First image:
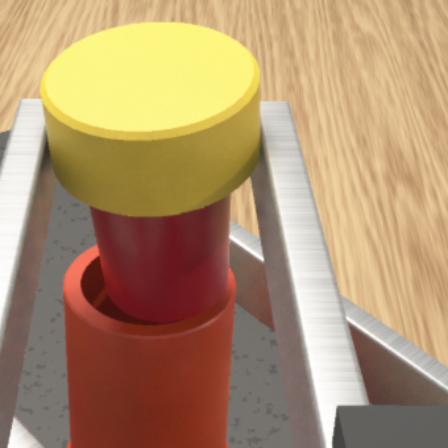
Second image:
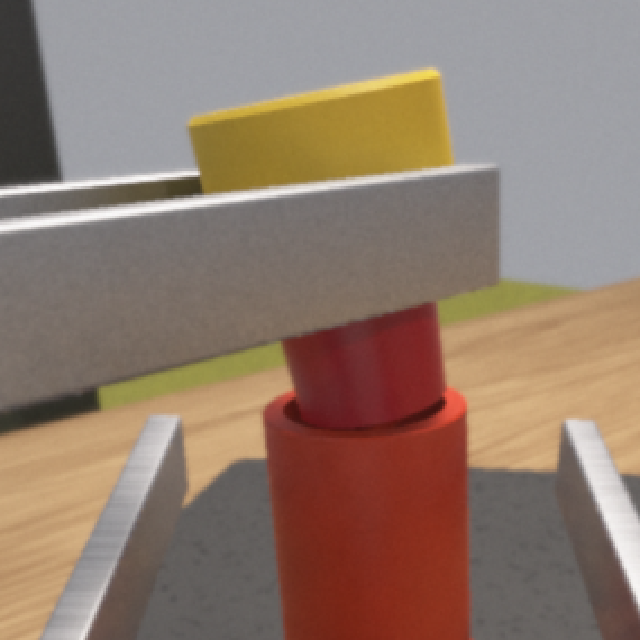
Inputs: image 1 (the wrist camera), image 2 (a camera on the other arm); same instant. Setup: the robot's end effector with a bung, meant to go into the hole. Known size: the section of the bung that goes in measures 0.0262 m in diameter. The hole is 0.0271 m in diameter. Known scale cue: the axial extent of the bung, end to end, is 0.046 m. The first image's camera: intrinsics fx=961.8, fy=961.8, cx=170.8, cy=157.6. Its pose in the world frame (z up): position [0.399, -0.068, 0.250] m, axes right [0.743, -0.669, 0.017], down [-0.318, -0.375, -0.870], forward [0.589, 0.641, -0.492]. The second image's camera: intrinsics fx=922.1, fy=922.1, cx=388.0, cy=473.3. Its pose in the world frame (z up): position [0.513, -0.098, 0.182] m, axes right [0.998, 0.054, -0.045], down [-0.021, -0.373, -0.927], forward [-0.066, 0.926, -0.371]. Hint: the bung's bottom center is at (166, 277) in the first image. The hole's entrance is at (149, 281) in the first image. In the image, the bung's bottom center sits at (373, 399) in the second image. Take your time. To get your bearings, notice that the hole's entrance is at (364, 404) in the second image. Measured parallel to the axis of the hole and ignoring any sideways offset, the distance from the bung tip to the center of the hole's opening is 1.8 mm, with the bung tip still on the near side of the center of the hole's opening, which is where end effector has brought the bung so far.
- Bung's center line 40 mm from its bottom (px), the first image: (152, 104)
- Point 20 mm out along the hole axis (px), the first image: (150, 194)
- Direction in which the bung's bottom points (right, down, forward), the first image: [0.06, 0.81, 0.59]
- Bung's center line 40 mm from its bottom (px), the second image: (321, 140)
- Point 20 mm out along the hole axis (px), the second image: (357, 283)
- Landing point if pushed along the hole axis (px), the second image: (374, 409)
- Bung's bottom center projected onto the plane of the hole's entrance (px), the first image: (166, 284)

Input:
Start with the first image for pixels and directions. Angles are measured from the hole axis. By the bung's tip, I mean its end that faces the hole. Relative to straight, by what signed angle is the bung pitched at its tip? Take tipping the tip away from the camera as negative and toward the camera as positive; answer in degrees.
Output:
-7°

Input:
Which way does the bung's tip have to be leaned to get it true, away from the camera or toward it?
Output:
Toward

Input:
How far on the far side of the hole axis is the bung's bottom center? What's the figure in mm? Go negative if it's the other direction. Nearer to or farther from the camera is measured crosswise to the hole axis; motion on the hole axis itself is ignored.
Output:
-1.1

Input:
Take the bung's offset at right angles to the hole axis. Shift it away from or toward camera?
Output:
Away

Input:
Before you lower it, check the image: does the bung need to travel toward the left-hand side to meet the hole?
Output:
Yes

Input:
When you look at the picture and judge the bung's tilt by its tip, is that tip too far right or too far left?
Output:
The tip is too far right.

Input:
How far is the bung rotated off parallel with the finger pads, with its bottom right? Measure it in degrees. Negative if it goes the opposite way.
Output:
5
